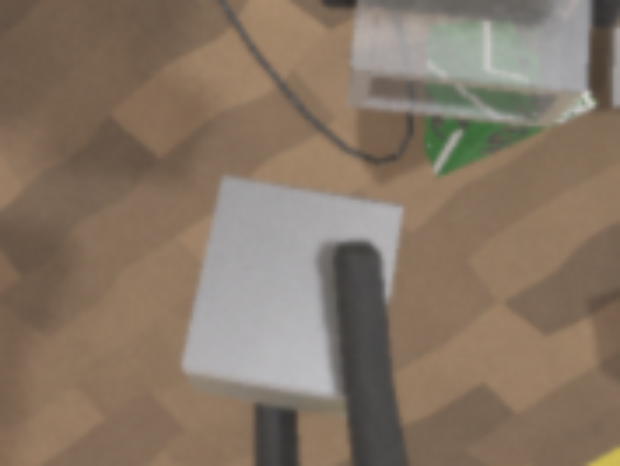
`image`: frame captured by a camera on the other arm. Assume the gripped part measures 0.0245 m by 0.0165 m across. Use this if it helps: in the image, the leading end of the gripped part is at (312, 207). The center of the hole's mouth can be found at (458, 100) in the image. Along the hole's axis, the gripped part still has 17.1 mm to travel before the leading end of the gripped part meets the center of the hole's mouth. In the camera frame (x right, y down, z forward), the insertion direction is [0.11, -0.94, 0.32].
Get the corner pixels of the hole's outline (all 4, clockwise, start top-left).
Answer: (371, 75), (560, 96), (536, 122), (366, 104)
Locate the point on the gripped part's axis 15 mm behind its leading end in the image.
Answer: (293, 309)
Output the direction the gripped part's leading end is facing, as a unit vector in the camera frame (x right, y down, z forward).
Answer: [0.15, -0.85, 0.51]
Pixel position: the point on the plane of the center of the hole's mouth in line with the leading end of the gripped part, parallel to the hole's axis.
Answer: (325, 90)
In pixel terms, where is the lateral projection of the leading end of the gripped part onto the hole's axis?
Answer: (448, 220)
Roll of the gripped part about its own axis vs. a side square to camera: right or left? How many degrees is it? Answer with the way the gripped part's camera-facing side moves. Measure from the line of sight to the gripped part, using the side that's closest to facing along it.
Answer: 2.4 degrees left
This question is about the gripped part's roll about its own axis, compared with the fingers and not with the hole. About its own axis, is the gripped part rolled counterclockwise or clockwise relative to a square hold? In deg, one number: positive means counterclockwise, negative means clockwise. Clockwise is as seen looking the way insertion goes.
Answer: +26.2
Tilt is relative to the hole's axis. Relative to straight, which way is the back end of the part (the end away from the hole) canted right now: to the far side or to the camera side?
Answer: Camera side
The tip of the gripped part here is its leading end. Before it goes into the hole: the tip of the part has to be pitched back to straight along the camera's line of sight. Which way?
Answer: Toward the lens
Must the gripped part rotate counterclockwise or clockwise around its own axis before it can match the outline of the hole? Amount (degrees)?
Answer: 0.0 degrees
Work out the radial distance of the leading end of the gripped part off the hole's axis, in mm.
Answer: 19.2
